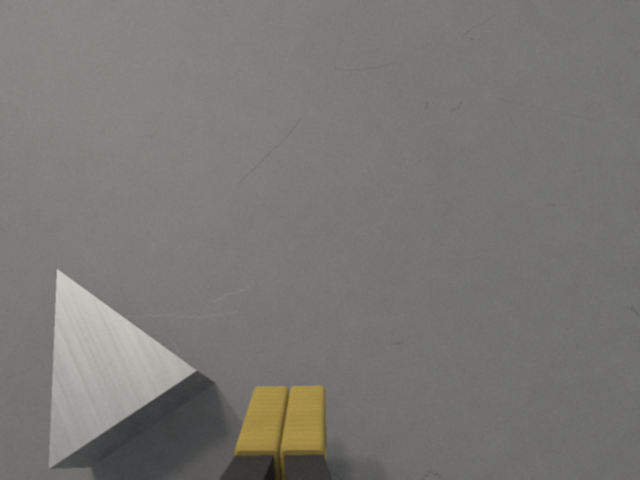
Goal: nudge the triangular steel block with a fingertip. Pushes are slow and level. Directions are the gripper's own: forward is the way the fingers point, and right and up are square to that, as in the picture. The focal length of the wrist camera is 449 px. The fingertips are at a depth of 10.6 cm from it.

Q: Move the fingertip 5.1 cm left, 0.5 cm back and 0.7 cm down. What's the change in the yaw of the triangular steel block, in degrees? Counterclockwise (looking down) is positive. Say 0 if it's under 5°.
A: -21

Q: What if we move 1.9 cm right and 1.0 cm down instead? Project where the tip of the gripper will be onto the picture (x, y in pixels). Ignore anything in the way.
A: [372, 447]

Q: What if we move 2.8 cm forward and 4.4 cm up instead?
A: [293, 209]

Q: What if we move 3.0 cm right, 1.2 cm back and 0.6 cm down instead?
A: [429, 464]

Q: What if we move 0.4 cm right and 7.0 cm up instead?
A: [298, 102]
